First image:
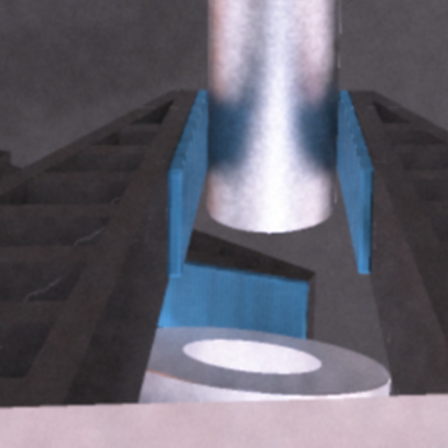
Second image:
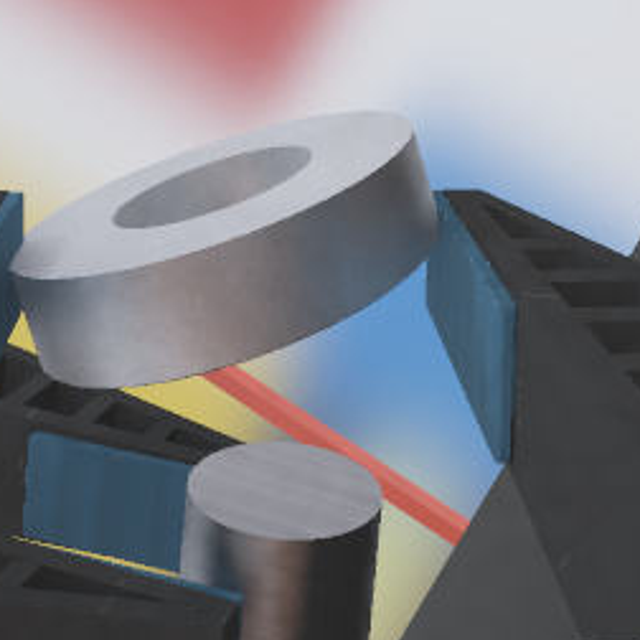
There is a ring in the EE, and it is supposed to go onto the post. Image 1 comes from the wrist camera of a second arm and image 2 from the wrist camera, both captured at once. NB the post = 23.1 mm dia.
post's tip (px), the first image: [271, 203]
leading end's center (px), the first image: [252, 355]
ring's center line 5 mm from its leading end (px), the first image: [248, 387]
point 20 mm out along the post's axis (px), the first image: [269, 310]
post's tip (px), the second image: [285, 487]
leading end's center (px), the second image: [243, 281]
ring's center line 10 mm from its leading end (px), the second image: [218, 201]
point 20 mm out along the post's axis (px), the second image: [300, 321]
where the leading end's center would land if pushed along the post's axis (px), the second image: [226, 486]
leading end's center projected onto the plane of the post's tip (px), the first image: [255, 219]
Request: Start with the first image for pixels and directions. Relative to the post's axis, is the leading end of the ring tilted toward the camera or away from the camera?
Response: away
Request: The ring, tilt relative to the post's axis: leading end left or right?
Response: right
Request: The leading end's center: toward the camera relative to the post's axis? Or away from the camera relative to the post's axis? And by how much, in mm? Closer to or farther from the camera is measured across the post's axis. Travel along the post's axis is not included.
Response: toward, 6.4 mm
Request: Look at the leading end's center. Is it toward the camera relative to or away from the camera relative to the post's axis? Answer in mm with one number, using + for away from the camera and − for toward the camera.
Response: -6.4
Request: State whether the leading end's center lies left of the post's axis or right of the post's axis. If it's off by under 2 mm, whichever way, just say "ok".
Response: left
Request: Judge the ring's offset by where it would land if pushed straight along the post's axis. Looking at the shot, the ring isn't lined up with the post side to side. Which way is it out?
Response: Left
